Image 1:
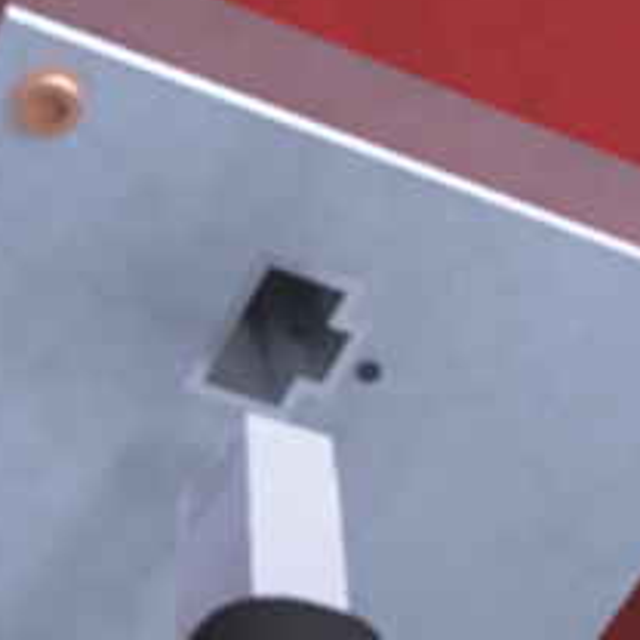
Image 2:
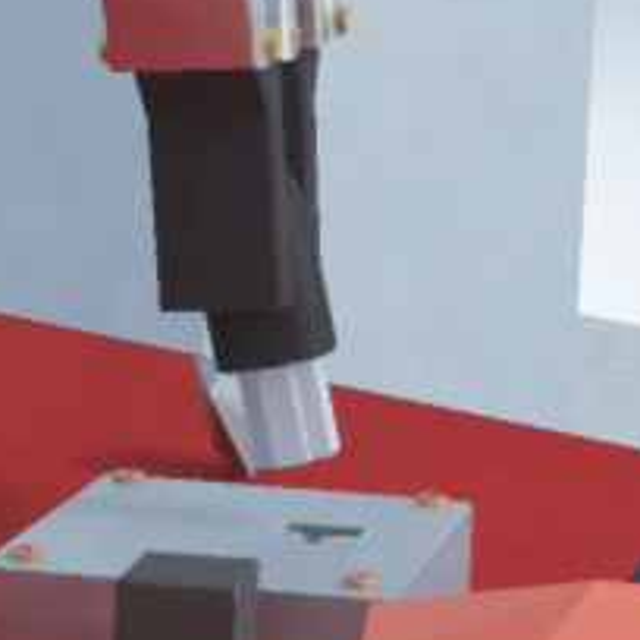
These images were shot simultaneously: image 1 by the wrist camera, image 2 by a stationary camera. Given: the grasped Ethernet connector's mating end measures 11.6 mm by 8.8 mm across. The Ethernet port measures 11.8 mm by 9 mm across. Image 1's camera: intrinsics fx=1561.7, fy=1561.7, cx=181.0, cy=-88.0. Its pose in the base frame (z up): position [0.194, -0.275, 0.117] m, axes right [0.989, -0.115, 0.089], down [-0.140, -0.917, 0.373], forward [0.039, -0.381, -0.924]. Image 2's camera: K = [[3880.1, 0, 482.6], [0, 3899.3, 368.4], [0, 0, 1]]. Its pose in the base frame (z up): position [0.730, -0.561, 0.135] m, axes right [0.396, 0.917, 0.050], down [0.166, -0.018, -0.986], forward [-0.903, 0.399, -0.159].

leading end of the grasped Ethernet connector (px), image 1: (252, 467)
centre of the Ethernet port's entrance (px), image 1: (274, 337)
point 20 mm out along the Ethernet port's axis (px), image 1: (317, 527)
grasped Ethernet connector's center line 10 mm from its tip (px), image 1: (256, 597)
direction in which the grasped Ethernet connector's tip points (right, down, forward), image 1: [0.01, -0.58, 0.82]
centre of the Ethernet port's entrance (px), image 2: (323, 530)
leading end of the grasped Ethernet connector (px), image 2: (298, 459)
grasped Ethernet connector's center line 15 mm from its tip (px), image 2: (278, 361)
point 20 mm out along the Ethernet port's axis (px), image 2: (329, 397)
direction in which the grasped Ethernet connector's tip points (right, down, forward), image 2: [0.20, 0.97, 0.13]
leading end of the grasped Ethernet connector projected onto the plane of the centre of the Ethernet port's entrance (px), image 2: (295, 526)
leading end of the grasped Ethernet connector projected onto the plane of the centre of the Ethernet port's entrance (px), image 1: (235, 376)
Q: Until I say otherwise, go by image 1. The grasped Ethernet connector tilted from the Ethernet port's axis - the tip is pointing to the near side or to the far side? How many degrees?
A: 12° to the near side
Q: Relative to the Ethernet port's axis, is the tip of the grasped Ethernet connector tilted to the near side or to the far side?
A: near side
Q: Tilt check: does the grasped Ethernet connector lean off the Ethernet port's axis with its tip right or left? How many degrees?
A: 8° right
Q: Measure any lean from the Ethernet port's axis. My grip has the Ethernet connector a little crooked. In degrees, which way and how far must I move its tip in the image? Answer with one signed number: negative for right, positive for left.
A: 8°
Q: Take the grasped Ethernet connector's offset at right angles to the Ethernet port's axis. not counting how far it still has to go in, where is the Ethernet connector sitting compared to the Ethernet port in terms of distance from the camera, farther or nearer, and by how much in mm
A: farther, 2.9 mm
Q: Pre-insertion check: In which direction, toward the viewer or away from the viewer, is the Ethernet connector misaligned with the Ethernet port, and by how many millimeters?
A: Away from the viewer, 2.9 mm
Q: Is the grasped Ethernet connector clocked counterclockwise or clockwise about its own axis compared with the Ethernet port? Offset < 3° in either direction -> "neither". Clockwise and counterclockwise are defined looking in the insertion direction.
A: neither
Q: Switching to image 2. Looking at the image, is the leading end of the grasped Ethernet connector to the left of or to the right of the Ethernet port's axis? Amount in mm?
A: 4.1 mm left
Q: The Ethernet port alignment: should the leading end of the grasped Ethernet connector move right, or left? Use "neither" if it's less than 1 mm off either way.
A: right
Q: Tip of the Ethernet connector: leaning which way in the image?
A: Right
